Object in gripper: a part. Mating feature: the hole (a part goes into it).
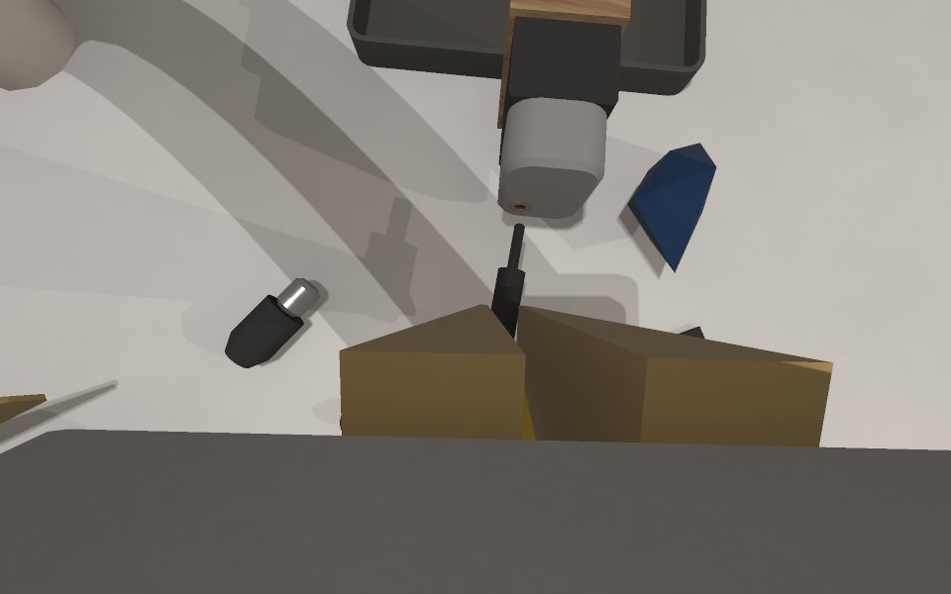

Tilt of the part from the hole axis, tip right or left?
right
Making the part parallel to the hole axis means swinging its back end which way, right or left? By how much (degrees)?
right, 5°
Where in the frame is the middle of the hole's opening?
(519, 206)
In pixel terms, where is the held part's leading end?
(520, 224)
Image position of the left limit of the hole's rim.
(513, 206)
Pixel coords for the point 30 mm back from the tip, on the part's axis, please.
(506, 302)
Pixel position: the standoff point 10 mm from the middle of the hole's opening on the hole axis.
(517, 232)
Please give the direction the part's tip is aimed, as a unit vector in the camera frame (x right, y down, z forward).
[0.18, -0.97, 0.14]
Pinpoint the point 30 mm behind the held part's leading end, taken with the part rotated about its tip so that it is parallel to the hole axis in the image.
(513, 303)
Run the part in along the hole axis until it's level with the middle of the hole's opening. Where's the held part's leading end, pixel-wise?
(521, 206)
